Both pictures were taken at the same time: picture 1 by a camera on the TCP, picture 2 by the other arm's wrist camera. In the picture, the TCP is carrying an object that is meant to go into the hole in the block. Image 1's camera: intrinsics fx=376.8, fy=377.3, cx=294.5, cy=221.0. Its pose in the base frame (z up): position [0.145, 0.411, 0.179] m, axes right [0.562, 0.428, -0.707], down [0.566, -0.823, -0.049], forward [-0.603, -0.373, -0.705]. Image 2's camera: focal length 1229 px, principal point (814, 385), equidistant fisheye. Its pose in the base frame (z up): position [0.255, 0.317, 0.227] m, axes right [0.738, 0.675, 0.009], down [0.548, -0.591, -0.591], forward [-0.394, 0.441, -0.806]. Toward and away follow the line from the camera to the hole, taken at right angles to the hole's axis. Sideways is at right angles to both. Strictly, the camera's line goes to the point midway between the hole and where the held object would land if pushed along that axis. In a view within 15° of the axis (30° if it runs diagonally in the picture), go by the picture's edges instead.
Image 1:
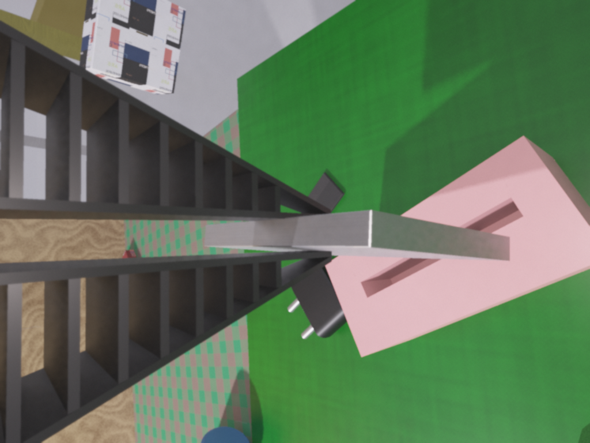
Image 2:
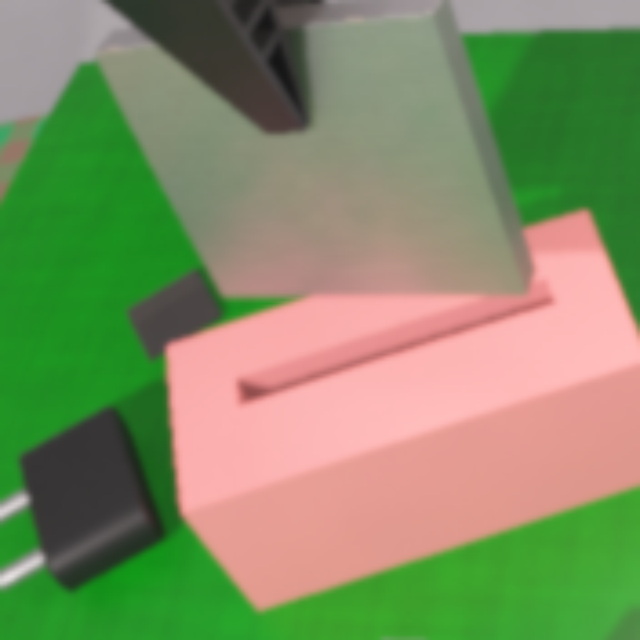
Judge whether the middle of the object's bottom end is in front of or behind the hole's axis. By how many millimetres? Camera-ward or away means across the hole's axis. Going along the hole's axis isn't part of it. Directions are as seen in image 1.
behind, 1.0 mm
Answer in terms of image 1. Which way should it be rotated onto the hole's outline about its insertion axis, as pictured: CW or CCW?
CCW
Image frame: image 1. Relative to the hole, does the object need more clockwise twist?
No.
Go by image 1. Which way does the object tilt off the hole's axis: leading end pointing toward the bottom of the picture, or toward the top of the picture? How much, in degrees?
down, 4°
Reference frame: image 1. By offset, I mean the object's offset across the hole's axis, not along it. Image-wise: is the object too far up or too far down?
Too far up
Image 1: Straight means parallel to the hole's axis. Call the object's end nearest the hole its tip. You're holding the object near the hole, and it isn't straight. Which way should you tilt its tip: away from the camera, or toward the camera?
away
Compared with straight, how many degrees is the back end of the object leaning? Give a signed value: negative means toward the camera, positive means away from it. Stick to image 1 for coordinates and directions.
+6°
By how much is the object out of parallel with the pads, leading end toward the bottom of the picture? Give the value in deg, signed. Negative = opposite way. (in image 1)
5
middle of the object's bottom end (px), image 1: (407, 248)
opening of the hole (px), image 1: (429, 254)
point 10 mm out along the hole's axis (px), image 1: (417, 254)
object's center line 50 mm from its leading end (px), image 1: (299, 236)
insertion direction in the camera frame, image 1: [0.71, 0.05, 0.71]
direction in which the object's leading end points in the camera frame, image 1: [0.77, 0.11, 0.63]
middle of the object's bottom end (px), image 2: (371, 284)
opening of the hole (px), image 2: (392, 340)
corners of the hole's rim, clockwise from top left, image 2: (235, 378), (546, 278), (555, 303), (239, 406)
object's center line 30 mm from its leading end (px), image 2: (318, 165)
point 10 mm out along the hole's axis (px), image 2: (379, 309)
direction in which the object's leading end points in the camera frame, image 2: [0.08, 0.65, 0.76]
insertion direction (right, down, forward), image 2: [-0.01, 0.59, 0.81]
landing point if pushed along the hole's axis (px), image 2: (390, 331)
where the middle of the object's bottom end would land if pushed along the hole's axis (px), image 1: (426, 248)
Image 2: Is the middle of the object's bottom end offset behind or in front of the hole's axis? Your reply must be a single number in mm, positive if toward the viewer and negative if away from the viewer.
-2.5
